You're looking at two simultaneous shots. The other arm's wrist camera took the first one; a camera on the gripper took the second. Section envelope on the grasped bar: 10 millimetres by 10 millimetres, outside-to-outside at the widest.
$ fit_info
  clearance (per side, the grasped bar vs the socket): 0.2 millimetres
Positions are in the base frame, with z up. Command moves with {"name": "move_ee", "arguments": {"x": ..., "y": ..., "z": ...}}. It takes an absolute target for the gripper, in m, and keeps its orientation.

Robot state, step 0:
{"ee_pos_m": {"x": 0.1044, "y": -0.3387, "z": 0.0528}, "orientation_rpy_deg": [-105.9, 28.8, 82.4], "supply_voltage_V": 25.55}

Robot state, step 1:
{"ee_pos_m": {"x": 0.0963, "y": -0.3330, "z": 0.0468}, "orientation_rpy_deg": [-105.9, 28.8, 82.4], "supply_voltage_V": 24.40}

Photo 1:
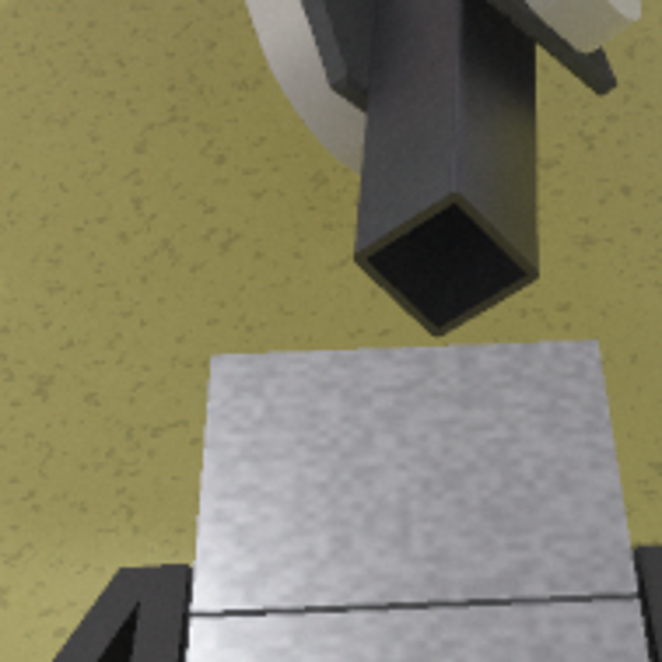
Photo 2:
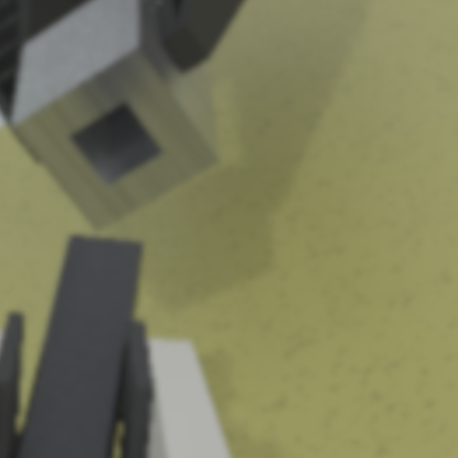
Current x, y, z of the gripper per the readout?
{"x": 0.0963, "y": -0.3330, "z": 0.0468}

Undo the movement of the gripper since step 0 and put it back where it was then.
{"name": "move_ee", "arguments": {"x": 0.1044, "y": -0.3387, "z": 0.0528}}

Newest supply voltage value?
24.40 V

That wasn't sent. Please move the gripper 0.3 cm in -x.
{"name": "move_ee", "arguments": {"x": 0.0933, "y": -0.3330, "z": 0.0468}}
